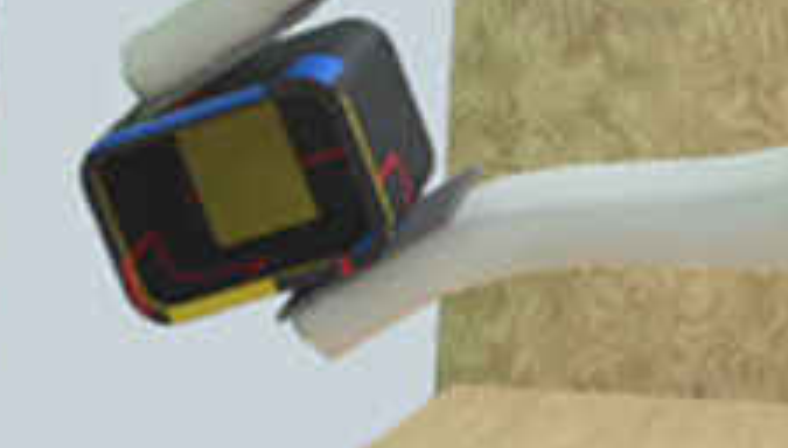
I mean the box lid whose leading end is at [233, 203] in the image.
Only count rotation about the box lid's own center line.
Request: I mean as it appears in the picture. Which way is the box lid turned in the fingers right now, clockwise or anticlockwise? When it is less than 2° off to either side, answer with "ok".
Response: clockwise
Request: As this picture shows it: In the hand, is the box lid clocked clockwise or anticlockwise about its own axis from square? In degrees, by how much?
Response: clockwise, 13°
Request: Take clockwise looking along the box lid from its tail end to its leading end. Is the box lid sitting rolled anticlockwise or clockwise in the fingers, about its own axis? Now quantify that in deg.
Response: anticlockwise, 13°
